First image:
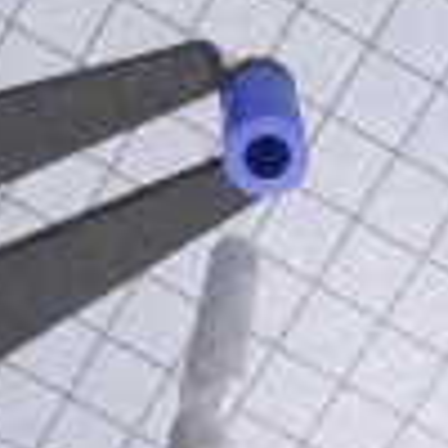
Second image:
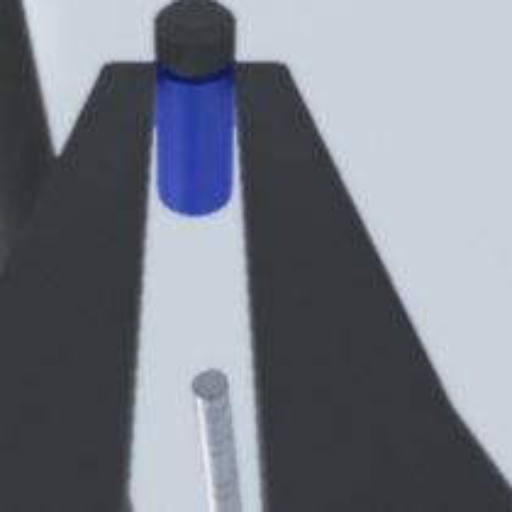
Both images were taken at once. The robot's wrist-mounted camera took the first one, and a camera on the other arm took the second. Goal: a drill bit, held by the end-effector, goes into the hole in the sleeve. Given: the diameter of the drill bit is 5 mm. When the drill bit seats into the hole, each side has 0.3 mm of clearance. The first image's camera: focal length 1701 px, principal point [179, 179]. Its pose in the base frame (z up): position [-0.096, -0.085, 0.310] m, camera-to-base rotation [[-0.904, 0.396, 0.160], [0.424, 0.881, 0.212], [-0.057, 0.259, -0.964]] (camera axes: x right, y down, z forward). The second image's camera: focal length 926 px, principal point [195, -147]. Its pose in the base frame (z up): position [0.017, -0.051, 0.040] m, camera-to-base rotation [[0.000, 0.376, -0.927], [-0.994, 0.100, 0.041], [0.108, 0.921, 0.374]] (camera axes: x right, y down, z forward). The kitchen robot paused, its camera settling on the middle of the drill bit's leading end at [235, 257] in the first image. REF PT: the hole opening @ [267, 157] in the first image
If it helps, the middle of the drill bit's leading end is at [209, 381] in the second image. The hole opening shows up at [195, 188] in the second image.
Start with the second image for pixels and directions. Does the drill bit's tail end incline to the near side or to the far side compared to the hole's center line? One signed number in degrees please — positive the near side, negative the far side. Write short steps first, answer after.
Leading end at [209, 381]
20 mm back along its center line: [222, 487]
If it were straight, that would be at [208, 479]
The difference has a component of 8.4 px to the near side
At about 7.17 px/mm, that's 8.4 / 7.17 = 1.2 mm
Its tail end leans asin(1.2 / 20) = 3° that way, so its leading end points to the far side
Final answer: 3
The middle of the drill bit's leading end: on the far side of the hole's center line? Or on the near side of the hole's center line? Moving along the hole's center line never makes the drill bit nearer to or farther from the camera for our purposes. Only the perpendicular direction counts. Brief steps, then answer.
The second image: leading end at [209, 381], hole at [195, 188]
The first image: leading end at [235, 257], hole at [267, 157]
Let g be the gap along the axis, d the offset away from the second image's camera, and s the offset to the right in the second image
s ≈ 2.0 mm
In the second image it looks 24.3 mm out along the axis: 0.73 g - 0.68 d + 0.01 s = 24.3
In the first image it looks -4.5 mm across the axis (right is positive): 0.96 d - 0.29 s = -4.5
Solving: g = 29.5 mm, d = -4.1 mm
Final answer: Near side
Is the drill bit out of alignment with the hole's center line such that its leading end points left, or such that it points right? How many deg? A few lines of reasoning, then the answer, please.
Leading end at [209, 381]
20 mm back along its center line: [222, 487]
If it were straight, that would be at [208, 479]
The difference has a component of 13.5 px right
At about 7.06 px/mm, that's 13.5 / 7.06 = 1.9 mm
Its tail end leans asin(1.9 / 20) = 5° that way, so its leading end points left
Final answer: Left, 5°
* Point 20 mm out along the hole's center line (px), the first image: [276, 222]
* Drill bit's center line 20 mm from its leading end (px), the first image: [221, 335]
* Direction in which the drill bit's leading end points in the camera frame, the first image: [0.09, -0.29, 0.95]
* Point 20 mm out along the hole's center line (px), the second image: [195, 304]
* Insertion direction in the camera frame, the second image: [0.00, -0.92, -0.39]
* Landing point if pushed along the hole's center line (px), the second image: [211, 212]
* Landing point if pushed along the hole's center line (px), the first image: [227, 157]
